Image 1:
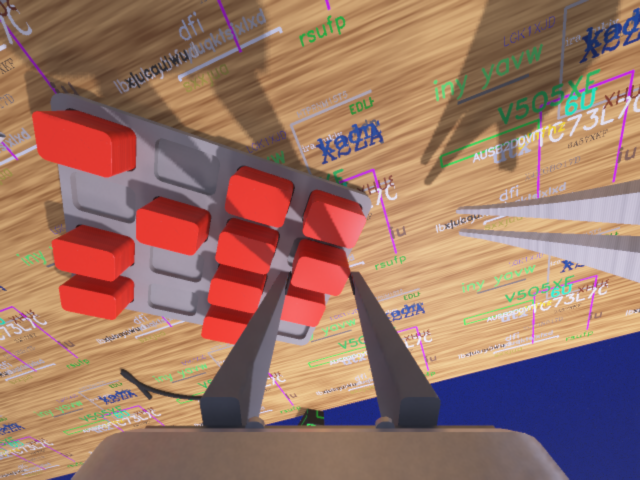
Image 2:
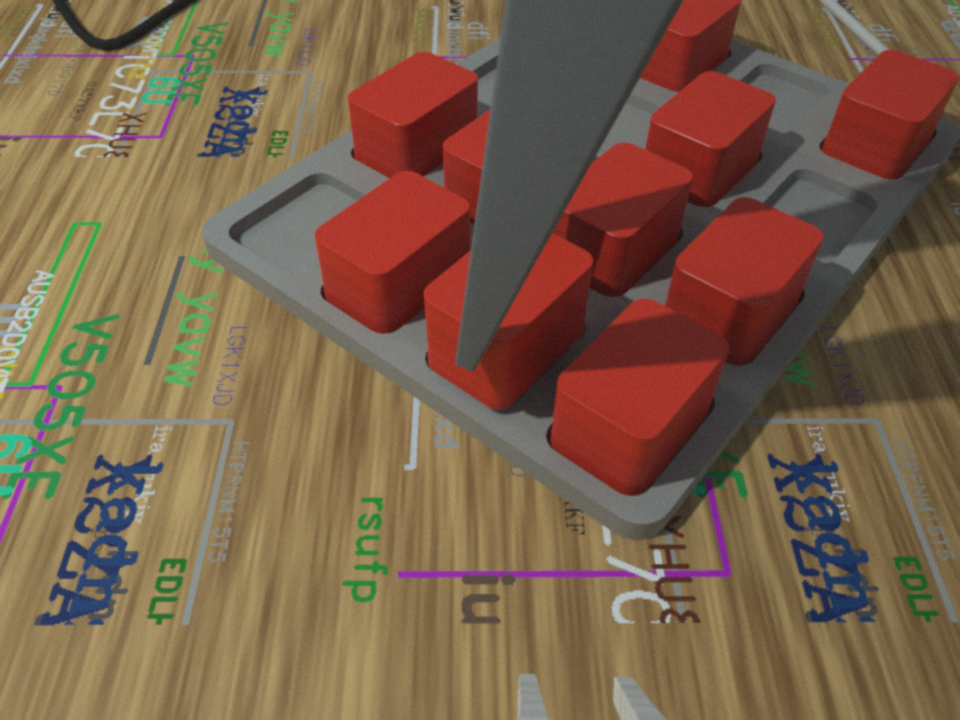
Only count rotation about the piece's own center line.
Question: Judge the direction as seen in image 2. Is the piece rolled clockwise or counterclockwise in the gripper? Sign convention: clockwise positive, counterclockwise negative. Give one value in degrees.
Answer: +19.2
